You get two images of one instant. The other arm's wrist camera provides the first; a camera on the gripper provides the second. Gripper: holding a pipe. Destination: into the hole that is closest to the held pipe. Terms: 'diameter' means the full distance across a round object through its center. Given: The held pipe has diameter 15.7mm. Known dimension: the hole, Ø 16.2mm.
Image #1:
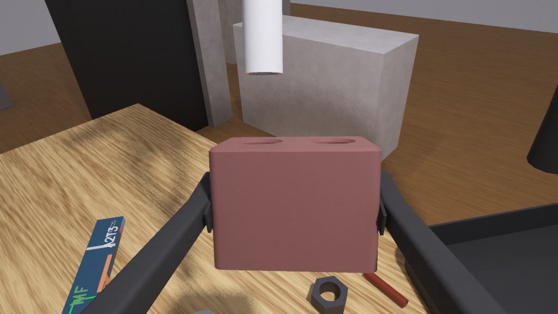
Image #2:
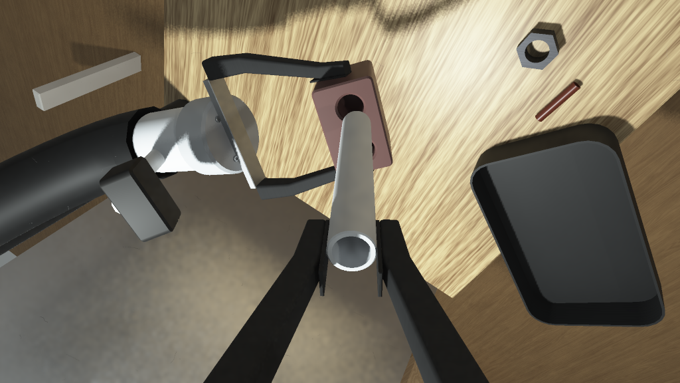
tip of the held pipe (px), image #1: x=263, y=73
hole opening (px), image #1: x=259, y=141
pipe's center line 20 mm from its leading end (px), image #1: x=262, y=21
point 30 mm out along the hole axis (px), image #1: x=257, y=64
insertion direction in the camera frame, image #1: [0.02, 0.99, 0.17]
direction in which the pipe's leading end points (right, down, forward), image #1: [0.01, 0.99, 0.16]
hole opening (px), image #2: x=350, y=108
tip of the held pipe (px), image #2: x=356, y=124
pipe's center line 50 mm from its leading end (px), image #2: x=354, y=164
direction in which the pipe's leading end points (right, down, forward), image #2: [0.05, -0.49, 0.87]
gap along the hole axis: 26.8 mm
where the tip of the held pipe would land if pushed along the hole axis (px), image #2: x=357, y=109
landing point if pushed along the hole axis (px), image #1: x=264, y=140

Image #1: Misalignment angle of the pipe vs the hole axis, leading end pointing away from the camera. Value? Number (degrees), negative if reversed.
-1

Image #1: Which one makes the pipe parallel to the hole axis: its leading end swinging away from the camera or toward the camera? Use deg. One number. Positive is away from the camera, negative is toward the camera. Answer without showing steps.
1

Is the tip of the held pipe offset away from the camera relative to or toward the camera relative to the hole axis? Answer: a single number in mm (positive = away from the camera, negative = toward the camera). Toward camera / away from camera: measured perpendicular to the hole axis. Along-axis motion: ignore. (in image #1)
3.7

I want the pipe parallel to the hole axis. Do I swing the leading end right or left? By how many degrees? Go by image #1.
0°

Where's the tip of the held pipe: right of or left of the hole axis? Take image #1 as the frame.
right
